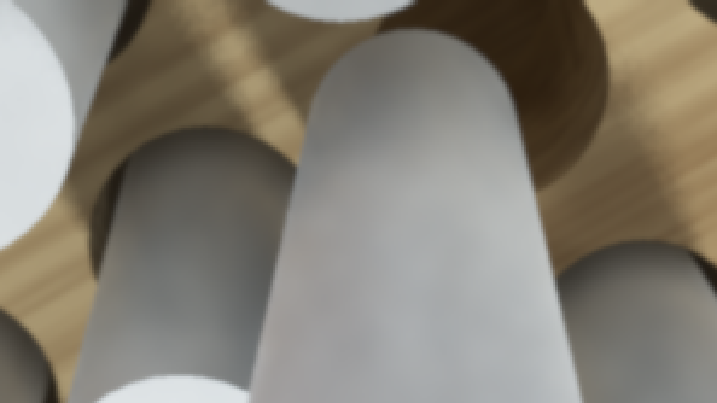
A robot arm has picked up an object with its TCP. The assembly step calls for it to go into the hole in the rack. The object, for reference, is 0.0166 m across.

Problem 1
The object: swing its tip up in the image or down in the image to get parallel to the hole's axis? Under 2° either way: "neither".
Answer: neither

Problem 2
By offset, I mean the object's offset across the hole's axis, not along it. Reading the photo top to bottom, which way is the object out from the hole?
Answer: Toward the bottom

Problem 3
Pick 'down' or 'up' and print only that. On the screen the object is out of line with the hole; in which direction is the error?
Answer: down

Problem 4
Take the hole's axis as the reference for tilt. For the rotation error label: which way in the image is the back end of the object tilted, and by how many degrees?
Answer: Left, 3°

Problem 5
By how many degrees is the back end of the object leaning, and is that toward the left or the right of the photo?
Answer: 3°, toward the left.

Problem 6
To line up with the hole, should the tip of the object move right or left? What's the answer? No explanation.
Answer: right

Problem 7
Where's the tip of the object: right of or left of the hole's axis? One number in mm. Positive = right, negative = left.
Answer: -6.8
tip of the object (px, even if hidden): [412, 135]
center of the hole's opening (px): [487, 82]
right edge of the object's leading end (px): [506, 135]
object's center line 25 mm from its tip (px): [412, 202]
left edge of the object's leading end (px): [318, 135]

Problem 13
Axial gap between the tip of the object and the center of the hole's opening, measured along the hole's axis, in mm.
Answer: Hard to tell when looking along the axis: probably 0 to 14 mm. A side view would settle it.
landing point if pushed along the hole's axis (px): [405, 108]
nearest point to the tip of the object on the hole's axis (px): [498, 108]
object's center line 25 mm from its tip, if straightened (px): [430, 210]
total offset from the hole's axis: 7.1 mm
